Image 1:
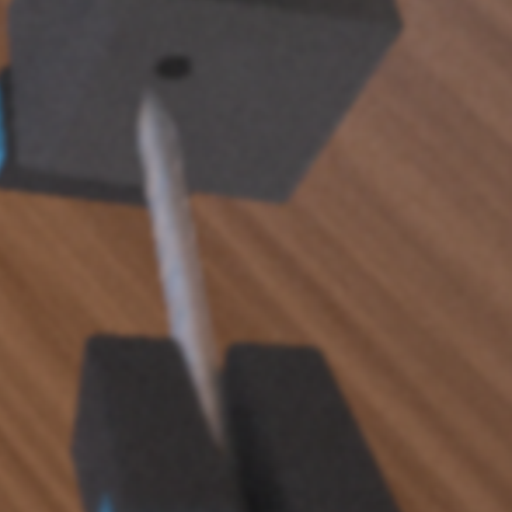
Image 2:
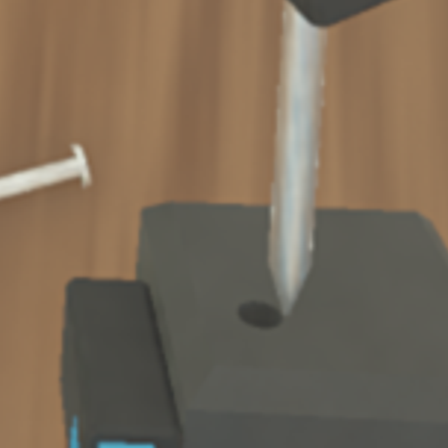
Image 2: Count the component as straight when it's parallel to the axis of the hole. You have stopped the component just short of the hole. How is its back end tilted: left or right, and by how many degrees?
Left, 3°
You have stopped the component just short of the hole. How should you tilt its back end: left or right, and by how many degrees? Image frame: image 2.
Right, 3°
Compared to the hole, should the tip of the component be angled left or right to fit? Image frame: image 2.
Left.
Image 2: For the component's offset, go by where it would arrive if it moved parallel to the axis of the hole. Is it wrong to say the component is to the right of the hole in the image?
No
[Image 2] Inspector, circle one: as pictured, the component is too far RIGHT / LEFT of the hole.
Right
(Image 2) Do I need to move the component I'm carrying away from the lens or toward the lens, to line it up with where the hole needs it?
I need to move it away from the lens.
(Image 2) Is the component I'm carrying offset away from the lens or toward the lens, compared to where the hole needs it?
It's offset toward the lens.
